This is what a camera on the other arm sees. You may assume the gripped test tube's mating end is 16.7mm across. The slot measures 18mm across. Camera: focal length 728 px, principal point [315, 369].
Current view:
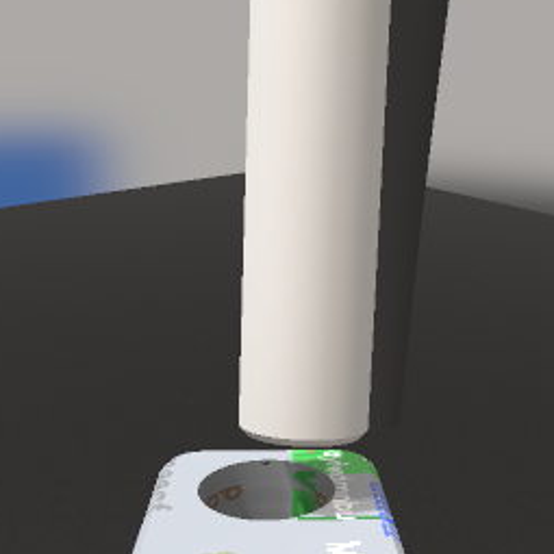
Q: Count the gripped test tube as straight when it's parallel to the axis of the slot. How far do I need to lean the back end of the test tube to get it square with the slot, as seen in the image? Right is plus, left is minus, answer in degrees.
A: -2°
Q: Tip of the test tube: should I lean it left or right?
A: Right.
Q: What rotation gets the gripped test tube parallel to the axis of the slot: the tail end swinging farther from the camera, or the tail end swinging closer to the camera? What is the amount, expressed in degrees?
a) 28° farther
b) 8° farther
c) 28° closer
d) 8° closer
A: d
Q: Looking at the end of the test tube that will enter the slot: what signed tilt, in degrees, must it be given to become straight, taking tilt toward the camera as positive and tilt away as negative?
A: -8°
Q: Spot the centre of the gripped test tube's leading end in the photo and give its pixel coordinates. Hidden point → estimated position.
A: [303, 432]
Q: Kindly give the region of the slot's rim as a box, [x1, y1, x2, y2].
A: [197, 459, 335, 520]
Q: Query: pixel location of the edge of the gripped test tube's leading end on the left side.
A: [245, 430]
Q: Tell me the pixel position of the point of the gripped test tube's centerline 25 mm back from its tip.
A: [311, 236]
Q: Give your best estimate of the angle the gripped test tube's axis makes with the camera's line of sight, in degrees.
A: 77
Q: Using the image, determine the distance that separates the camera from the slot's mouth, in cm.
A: 9.7 cm
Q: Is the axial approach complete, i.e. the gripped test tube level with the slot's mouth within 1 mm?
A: No
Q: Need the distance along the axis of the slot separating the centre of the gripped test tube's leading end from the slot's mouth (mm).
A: 7.5
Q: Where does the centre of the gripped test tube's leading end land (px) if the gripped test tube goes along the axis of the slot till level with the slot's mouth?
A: [302, 484]
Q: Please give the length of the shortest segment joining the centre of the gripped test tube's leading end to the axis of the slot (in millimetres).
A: 4.8
